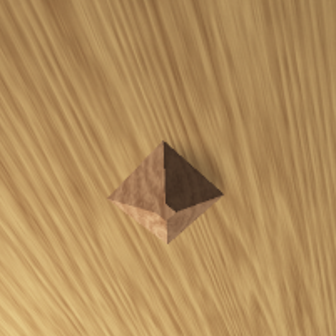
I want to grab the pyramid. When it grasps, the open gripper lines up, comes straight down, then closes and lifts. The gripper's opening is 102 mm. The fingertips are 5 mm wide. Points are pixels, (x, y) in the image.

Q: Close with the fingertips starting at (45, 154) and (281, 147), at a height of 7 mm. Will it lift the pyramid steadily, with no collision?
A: No.
